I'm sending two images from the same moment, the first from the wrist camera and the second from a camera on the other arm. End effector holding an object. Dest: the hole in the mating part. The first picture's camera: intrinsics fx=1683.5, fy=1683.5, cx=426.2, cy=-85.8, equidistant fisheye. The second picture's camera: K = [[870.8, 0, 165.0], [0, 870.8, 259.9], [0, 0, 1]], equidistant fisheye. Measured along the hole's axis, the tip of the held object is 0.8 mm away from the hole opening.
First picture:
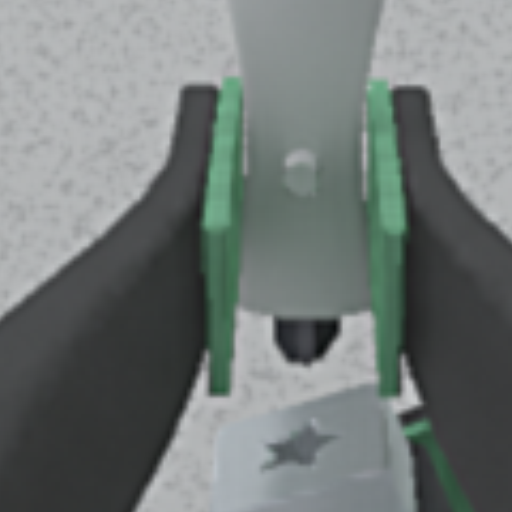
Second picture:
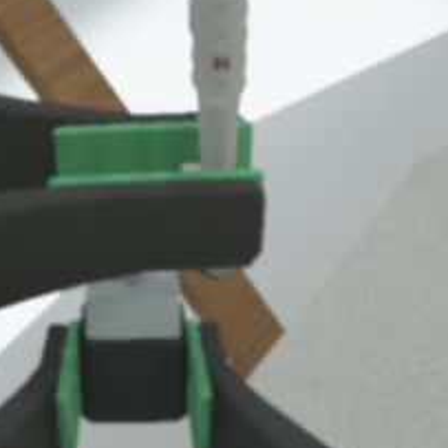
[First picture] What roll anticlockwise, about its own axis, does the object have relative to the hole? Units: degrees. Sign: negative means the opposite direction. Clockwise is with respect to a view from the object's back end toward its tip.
-3
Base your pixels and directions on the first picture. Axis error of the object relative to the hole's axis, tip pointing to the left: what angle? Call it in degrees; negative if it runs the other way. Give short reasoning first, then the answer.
Tip at (304, 359)
30 mm back along its center line: (304, 61)
If it were straight, that would be at (189, 75)
The difference has a component of 110.8 px to the right
At about 11.38 px/mm, that's 110.8 / 11.38 = 9.7 mm
Its back end leans asin(9.7 / 30) = 19° that way, so its tip points to the left
=> 19
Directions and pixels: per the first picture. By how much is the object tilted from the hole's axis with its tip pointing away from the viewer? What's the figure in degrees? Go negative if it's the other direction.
6
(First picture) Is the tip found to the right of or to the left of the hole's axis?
right
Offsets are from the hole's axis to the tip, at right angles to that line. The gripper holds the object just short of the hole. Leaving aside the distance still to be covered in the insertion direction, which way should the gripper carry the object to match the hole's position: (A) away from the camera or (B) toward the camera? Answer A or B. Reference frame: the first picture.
B
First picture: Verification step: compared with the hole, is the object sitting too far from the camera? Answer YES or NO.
YES
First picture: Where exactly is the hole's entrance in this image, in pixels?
(297, 445)
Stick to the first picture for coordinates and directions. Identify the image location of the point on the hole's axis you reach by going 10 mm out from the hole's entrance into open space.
(257, 350)
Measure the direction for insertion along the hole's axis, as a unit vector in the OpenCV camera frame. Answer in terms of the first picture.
[0.31, 0.92, 0.24]
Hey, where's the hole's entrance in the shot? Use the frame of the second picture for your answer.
(132, 277)
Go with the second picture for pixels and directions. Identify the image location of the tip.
(215, 274)
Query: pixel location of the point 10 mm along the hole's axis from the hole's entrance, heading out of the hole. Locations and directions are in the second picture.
(131, 222)
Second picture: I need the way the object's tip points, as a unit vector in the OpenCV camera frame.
[0.02, 0.74, 0.67]
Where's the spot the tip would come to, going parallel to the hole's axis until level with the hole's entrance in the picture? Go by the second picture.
(214, 278)
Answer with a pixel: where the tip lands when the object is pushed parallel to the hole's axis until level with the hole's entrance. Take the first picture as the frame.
(306, 366)
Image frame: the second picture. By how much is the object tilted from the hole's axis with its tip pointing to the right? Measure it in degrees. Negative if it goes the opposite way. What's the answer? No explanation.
1
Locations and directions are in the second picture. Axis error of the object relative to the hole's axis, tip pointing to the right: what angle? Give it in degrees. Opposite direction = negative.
1
